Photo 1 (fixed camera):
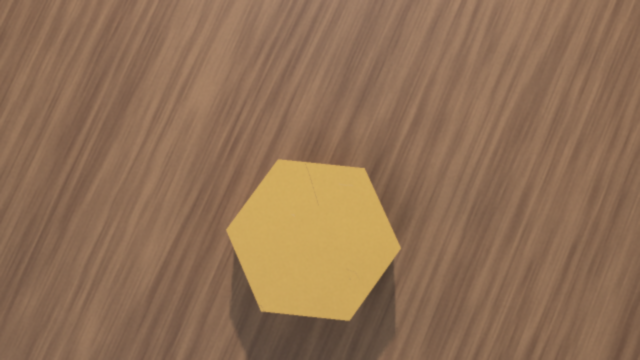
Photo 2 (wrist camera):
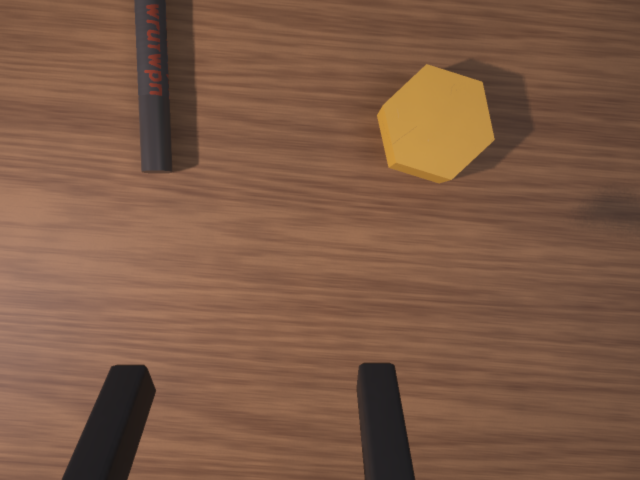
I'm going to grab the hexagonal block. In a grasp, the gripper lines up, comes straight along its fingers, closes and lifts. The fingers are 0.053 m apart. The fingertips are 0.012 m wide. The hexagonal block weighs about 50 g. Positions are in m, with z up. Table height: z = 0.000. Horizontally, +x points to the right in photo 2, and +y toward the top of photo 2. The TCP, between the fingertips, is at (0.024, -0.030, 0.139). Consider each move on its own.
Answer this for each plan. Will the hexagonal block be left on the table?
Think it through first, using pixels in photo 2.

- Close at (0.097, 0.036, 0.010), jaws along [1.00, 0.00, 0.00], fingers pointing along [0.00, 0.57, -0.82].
Open fingertips: (370, 174) and (465, 174)
Their height above the table: 0.010 m
Way in: clear.
The fingers overlap it by 0.012 m from their tips.
They meet a corner or a slope.
That's too steep for friction to hold.
Answer: Yes

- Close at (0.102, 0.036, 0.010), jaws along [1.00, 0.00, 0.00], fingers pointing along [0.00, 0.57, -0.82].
Open fingertips: (380, 175) and (475, 175)
Their height above the table: 0.010 m
Way in: clear.
The fingers overlap it by 0.013 m from their tips.
They meet a corner or a slope.
That's too steep for friction to hold.
Answer: Yes
